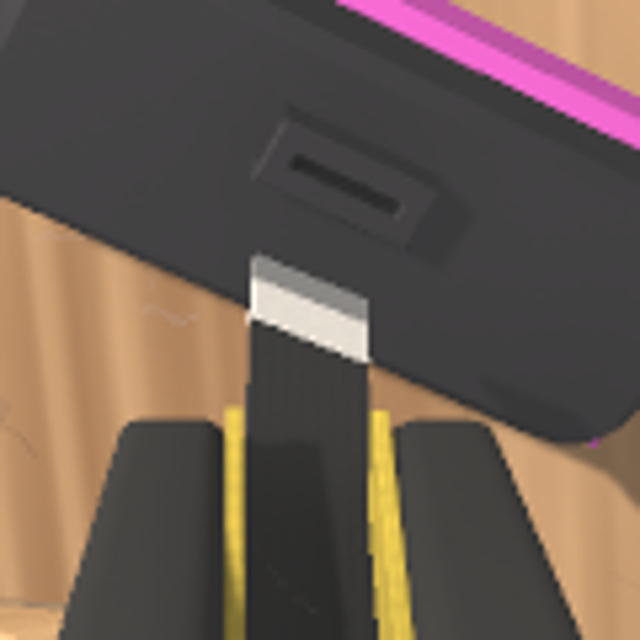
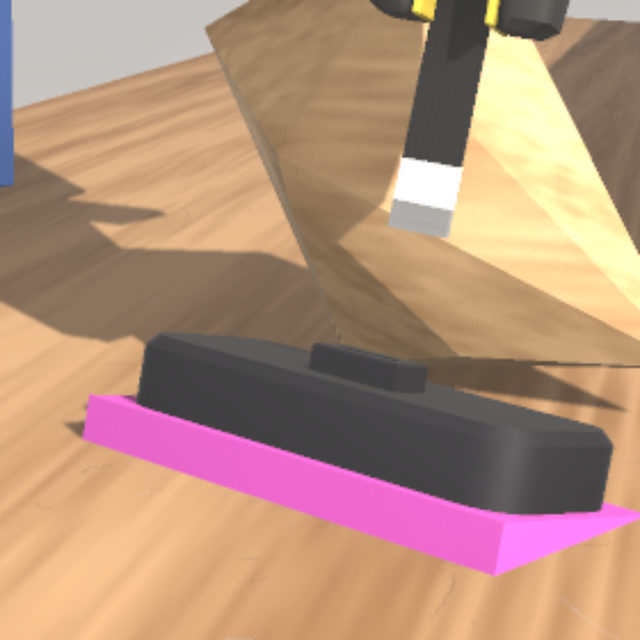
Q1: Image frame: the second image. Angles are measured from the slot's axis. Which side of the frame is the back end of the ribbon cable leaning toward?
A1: Right

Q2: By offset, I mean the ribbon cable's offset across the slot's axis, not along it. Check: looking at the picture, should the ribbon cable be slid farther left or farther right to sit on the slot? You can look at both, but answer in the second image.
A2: Farther left

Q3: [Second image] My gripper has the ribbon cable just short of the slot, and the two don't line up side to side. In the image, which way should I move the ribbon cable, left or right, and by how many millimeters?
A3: Left, 3.6 mm

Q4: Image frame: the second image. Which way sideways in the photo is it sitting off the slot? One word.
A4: right

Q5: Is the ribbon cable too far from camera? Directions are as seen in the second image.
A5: No

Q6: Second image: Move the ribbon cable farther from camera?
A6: Yes

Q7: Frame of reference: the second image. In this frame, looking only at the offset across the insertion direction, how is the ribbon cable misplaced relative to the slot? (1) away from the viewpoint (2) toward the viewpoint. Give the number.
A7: 2
